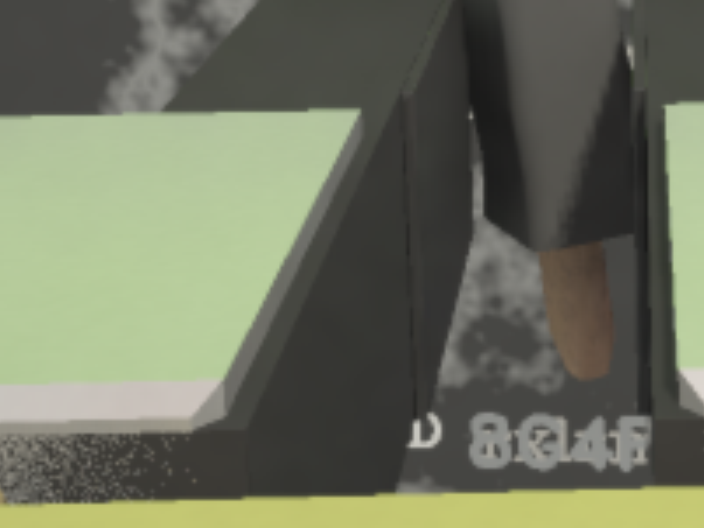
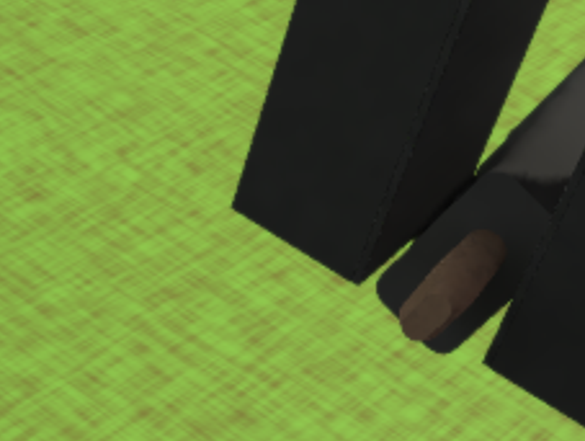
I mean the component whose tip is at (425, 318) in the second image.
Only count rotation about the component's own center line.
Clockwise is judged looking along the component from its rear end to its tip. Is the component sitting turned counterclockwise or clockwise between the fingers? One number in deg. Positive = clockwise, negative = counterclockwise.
-19
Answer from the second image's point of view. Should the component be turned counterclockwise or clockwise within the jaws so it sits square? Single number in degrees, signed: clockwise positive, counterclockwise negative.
-19
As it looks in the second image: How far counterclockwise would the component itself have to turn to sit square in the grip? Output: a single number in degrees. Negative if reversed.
19
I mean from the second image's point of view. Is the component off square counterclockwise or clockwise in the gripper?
Clockwise
